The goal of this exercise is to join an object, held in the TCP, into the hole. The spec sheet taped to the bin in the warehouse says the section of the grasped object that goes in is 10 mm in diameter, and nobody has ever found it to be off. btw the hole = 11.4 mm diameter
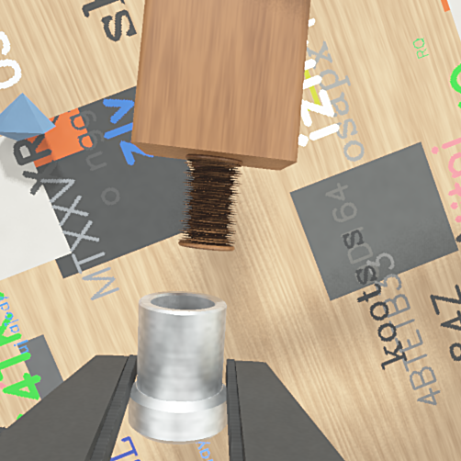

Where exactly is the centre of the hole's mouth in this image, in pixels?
(183, 300)

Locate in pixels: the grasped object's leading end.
(206, 248)

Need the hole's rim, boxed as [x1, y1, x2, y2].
[150, 293, 214, 309]

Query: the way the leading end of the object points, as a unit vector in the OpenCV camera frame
[-0.11, 0.98, 0.18]

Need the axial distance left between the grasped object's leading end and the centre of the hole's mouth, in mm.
10.0 mm

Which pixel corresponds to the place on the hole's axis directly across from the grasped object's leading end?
(185, 244)

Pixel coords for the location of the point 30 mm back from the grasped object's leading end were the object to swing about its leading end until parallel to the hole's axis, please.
(215, 58)

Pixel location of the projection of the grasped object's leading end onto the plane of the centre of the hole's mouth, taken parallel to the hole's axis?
(203, 305)

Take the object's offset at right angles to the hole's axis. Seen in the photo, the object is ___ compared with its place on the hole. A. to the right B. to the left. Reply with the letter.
A

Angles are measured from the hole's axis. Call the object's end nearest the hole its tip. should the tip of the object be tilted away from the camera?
yes

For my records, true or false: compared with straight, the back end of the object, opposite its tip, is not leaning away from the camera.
False

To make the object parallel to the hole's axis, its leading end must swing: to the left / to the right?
right

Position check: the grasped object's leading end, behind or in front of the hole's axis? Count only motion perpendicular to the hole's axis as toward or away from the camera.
in front

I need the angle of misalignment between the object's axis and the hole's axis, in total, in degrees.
6°
